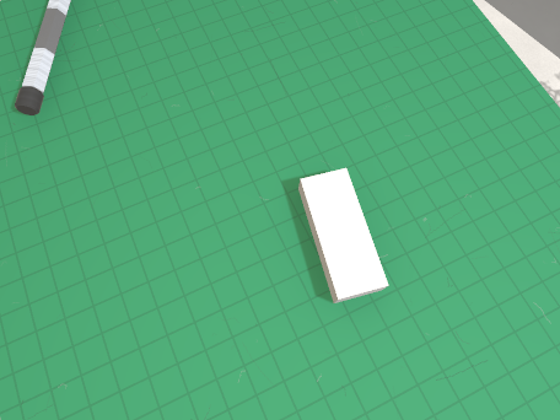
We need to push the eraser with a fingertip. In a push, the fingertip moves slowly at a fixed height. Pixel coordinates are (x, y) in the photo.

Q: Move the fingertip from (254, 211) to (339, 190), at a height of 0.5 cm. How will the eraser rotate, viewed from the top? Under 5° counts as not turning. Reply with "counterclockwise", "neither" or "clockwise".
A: clockwise
